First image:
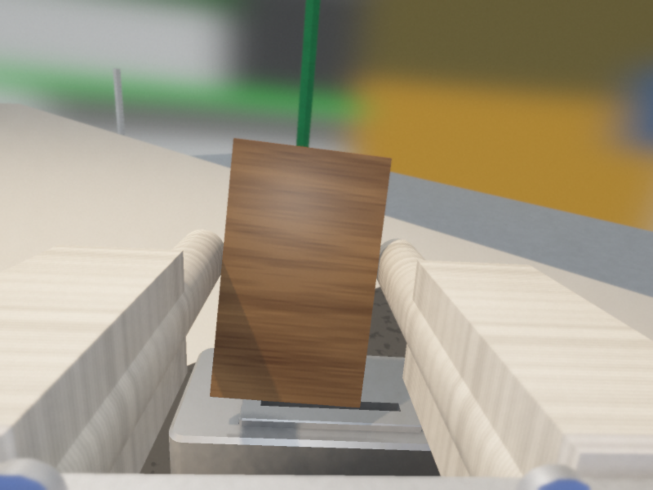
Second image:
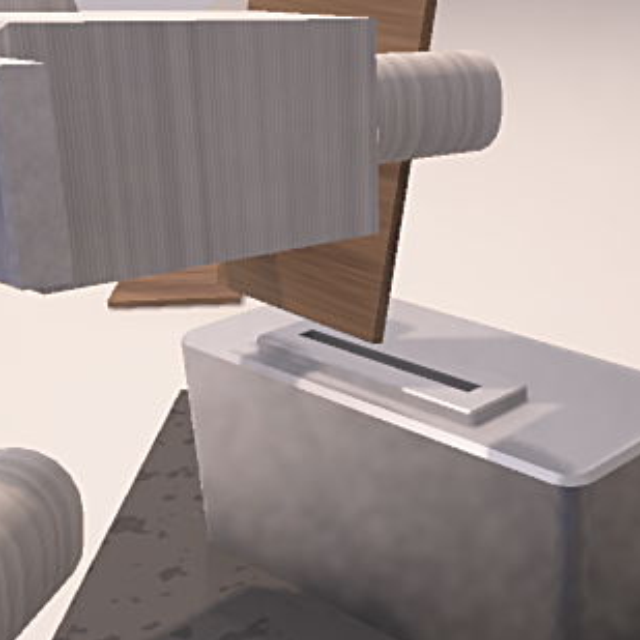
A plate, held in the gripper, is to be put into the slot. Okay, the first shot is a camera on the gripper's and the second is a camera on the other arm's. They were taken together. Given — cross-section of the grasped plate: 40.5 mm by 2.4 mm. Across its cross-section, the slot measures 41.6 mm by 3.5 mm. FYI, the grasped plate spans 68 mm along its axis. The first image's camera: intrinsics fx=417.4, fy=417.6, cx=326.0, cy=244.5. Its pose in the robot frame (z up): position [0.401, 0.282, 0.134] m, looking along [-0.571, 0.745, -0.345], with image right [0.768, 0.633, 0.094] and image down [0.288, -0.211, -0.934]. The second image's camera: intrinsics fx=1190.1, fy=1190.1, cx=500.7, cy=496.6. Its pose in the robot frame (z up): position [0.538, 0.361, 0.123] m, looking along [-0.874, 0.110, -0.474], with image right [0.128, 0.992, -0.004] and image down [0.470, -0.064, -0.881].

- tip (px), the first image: (286, 400)
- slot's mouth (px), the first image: (331, 404)
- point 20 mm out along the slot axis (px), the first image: (338, 347)
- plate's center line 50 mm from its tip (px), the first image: (306, 217)
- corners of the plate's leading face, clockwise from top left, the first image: (211, 393), (358, 404), (359, 408), (209, 397)
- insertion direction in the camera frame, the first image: [-0.09, 0.93, 0.34]
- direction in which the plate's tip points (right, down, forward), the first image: [-0.11, 0.99, 0.09]
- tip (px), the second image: (295, 312)
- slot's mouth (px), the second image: (385, 359)
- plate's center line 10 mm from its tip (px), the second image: (302, 255)
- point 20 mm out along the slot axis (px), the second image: (379, 245)
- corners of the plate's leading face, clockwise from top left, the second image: (215, 284), (226, 284), (382, 343), (372, 344)
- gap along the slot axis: 7.4 mm
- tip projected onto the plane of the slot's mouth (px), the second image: (298, 353)
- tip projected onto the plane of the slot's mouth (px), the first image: (284, 422)

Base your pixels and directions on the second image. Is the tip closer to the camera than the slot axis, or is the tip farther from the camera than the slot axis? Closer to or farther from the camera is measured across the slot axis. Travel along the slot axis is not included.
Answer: farther

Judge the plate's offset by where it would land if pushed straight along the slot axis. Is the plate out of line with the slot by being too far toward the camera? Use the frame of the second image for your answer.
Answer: No

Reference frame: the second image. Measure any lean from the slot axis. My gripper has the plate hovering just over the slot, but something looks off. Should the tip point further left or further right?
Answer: Further right.

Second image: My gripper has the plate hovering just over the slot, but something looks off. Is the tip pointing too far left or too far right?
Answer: Too far left.

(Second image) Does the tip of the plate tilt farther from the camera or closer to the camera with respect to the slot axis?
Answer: closer

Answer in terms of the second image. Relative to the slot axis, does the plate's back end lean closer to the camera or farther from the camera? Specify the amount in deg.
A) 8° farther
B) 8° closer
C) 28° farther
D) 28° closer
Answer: A

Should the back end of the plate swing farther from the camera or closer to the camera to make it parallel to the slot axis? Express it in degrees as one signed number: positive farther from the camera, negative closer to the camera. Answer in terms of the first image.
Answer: -15
